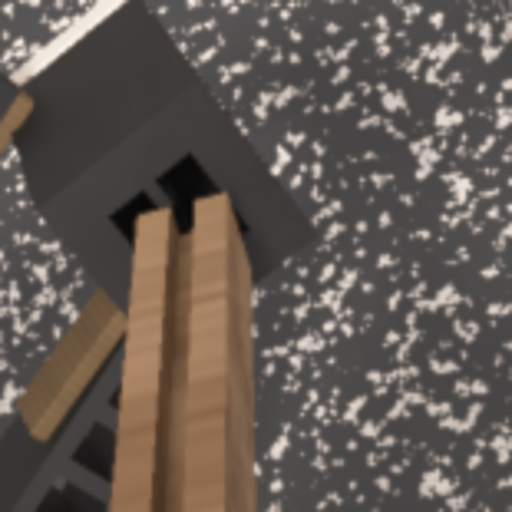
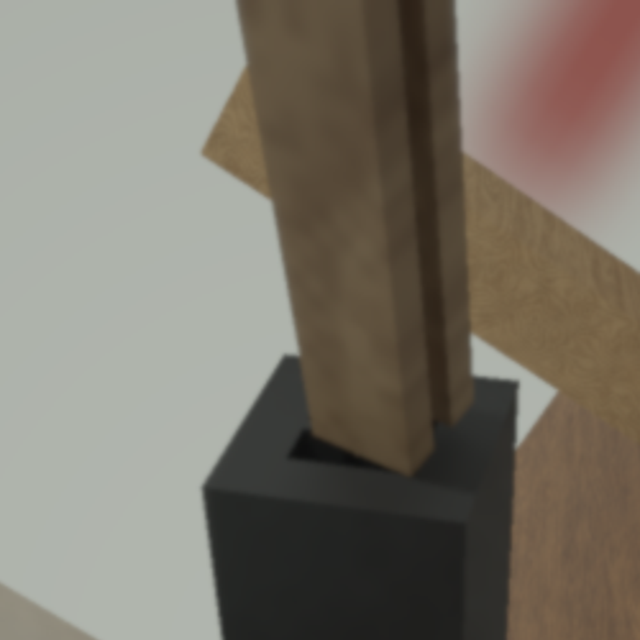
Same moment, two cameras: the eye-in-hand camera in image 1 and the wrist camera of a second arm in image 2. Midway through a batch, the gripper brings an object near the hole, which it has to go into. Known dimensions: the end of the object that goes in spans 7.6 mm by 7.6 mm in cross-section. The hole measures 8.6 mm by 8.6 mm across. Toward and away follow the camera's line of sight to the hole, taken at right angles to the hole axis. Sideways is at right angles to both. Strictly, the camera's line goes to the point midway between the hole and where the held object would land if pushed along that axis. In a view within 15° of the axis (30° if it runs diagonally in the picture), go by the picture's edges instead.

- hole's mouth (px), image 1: (179, 223)
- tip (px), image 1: (195, 244)
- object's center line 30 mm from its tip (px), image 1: (188, 441)
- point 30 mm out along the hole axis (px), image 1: (253, 359)
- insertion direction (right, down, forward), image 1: [-0.18, -0.46, 0.87]
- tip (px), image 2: (393, 417)
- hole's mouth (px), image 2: (367, 431)
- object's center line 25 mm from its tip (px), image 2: (354, 65)
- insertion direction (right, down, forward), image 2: [0.03, 0.74, 0.68]
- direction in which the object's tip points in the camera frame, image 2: [0.09, 0.56, 0.82]
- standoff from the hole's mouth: 1.3 mm
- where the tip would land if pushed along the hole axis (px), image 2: (394, 434)
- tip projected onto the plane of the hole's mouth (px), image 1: (192, 239)
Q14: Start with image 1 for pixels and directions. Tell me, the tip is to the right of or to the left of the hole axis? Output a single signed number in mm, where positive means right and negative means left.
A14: 0.3
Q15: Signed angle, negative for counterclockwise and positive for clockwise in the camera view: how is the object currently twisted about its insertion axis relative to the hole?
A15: 20°
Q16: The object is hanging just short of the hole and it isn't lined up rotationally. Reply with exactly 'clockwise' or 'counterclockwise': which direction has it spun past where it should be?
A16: clockwise
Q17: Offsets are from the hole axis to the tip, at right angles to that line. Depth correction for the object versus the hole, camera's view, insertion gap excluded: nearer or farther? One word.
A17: nearer
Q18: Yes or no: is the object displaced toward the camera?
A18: No
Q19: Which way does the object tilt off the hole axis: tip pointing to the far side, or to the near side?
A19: near side
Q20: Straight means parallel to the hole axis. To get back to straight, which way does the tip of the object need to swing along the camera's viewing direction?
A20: Away from the camera
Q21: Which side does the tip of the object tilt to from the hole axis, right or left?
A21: right
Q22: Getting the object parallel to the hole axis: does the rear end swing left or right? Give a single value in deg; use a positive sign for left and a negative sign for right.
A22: -14
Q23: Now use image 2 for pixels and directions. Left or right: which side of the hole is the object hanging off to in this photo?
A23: right
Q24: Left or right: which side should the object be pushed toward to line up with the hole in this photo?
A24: left
